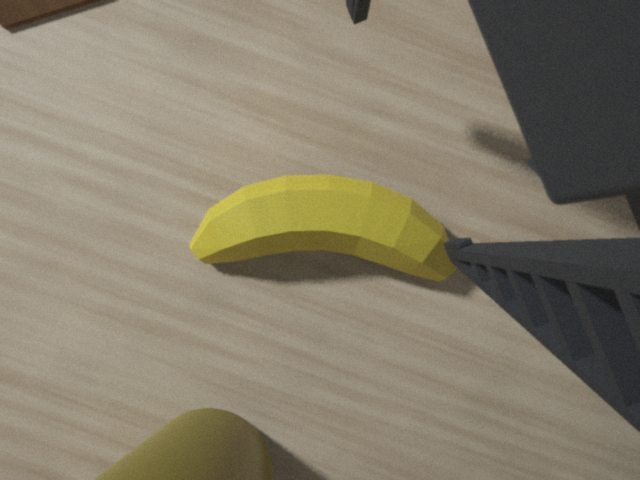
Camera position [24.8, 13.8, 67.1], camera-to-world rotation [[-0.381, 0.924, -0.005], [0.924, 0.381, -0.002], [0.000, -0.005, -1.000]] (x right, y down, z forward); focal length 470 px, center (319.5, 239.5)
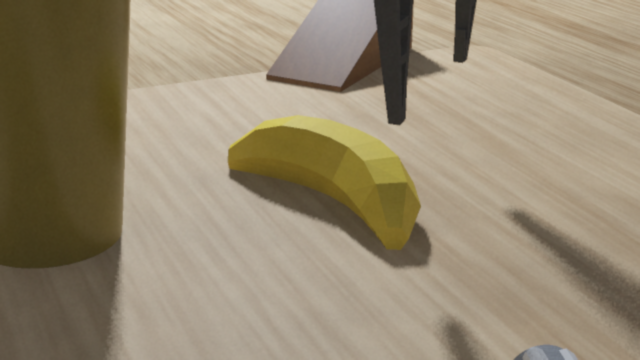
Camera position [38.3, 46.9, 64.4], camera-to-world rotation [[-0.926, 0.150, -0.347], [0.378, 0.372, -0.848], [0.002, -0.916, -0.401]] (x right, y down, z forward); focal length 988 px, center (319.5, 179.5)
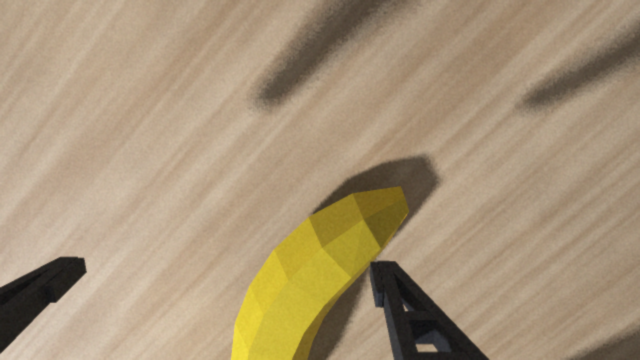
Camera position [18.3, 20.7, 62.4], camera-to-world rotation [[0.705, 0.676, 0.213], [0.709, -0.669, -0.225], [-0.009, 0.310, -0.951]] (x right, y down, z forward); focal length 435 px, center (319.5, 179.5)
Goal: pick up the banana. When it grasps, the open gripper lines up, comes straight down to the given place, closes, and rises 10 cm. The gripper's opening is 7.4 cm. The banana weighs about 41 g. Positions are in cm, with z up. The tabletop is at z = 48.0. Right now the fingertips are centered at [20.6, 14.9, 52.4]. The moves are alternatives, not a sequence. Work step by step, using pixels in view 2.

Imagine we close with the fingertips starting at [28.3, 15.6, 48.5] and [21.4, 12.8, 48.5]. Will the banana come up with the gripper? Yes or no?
Open fingertips: [247, 218] and [384, 164]
Their height above the table: 0.5 cm
Way in: clear.
The fingers overlap it by 2.0 cm from their tips.
Width at the pads: 2.9 cm
Once gripped, the pads press on it about 5° from head-on.
Weight: about 41 g
Center of mass: [334, 167], 0.4 cm horizontally from the middle of where it's gripped
The pads can hold that.
Answer: Yes

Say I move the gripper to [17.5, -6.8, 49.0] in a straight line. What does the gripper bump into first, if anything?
Path of the gripper's tip: [431, 88] to [301, 29]
Height above the table: 4.4 cm to 1.0 cm
After 13.2 cm, a finger hits the wooden wedge at [375, 27].
Answer: The wooden wedge

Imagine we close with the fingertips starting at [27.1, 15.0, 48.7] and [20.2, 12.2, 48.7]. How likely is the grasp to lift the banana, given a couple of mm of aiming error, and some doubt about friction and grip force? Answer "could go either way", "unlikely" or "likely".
Open fingertips: [273, 202] and [404, 151]
Their height above the table: 0.7 cm
Way in: clear.
The fingers overlap it by 1.8 cm from their tips.
Width at the pads: 2.8 cm
Once gripped, the pads press on it about 5° from head-on.
Weight: about 41 g
Center of mass: [334, 167], 0.4 cm horizontally from the middle of where it's gripped
The pads can hold that.
Answer: likely

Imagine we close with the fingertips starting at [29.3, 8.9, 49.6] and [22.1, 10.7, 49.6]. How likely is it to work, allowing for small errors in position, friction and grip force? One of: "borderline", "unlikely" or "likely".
Open fingertips: [174, 135] and [348, 126]
Their height above the table: 1.6 cm
Way in: clear.
The fingers overlap it by 0.6 cm from their tips.
They only catch its edge, so the first finger pushes it aside.
Answer: unlikely

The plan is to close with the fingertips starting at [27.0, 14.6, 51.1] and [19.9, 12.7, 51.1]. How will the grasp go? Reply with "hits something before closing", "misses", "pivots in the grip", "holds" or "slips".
Open fingertips: [270, 138] and [418, 99]
Their height above the table: 3.1 cm
Way in: clear.
Between the pads: nothing. They close 0.6 cm short of it.
Answer: misses

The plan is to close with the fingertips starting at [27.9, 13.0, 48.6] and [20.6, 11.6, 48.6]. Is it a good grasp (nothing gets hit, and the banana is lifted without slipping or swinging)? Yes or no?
Open fingertips: [237, 189] and [388, 150]
Their height above the table: 0.6 cm
Way in: clear.
The fingers overlap it by 1.9 cm from their tips.
Width at the pads: 3.0 cm
Once gripped, the pads press on it about 15° from head-on.
Weight: about 41 g
Center of mass: [334, 167], 1.5 cm horizontally from the middle of where it's gripped
The pads can hold that.
Answer: Yes

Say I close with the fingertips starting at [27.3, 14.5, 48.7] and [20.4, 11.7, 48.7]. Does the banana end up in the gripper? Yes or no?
Open fingertips: [263, 197] and [394, 147]
Their height above the table: 0.7 cm
Way in: clear.
The fingers overlap it by 1.8 cm from their tips.
Width at the pads: 2.8 cm
Once gripped, the pads press on it head-on.
Weight: about 41 g
Center of mass: [334, 167], 0.7 cm horizontally from the middle of where it's gripped
The pads can hold that.
Answer: Yes

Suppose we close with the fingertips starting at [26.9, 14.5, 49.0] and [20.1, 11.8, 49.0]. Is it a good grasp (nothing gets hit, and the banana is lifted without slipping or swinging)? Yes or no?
Open fingertips: [272, 190] and [402, 141]
Their height above the table: 1.0 cm
Way in: clear.
The fingers overlap it by 1.6 cm from their tips.
Width at the pads: 2.8 cm
Once gripped, the pads press on it head-on.
Weight: about 41 g
Center of mass: [334, 167], 0.6 cm horizontally from the middle of where it's gripped
The pads can hold that.
Answer: Yes
